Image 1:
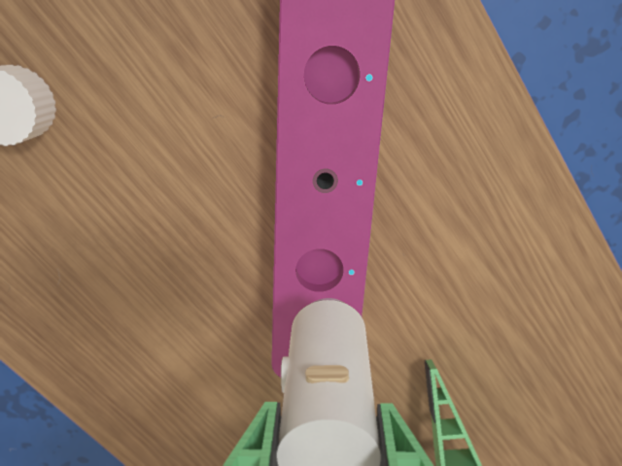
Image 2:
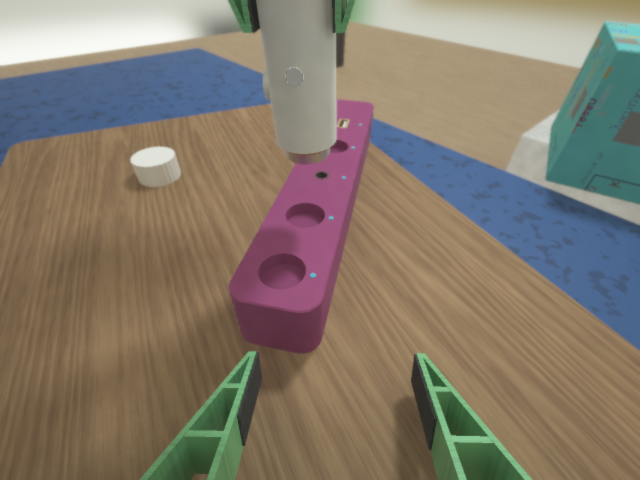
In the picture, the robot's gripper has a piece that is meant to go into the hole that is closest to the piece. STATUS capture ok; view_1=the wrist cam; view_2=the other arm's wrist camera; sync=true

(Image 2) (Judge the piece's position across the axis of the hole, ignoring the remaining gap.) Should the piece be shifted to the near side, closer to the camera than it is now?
No
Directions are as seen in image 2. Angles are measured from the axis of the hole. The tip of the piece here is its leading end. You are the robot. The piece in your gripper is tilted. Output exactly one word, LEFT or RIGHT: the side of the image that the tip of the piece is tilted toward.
RIGHT
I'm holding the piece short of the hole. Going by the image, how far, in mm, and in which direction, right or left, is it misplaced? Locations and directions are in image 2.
1.4 mm, right
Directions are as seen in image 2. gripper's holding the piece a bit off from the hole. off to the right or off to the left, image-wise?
to the right
